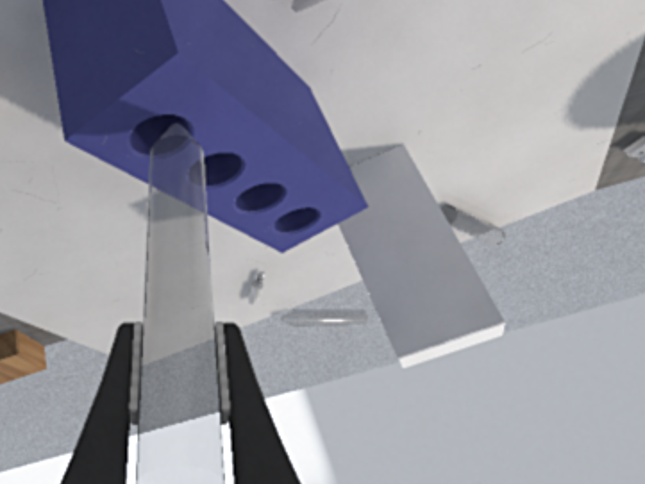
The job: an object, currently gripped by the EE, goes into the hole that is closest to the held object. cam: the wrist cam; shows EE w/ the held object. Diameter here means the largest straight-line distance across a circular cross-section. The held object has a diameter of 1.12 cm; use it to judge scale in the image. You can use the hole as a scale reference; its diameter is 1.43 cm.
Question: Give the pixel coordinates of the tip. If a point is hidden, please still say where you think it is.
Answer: (176, 128)
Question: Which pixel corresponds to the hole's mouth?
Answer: (160, 137)
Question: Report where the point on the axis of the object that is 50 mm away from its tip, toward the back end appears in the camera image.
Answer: (178, 313)
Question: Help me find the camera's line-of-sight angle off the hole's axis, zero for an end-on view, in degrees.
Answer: 52 degrees
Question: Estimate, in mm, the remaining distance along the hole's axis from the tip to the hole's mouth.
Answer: 2 mm
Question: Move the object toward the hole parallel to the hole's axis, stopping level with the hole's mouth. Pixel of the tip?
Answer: (174, 122)
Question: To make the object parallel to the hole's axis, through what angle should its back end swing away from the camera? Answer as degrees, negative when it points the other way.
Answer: +17
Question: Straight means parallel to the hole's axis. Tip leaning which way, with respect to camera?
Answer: Away from the camera.
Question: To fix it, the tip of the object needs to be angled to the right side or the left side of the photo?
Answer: It needs to be angled to the left side.
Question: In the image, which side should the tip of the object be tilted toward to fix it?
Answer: Left
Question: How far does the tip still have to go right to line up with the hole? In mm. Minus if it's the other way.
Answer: -4
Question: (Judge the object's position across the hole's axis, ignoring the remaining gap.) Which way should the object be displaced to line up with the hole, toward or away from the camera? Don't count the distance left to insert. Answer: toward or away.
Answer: away
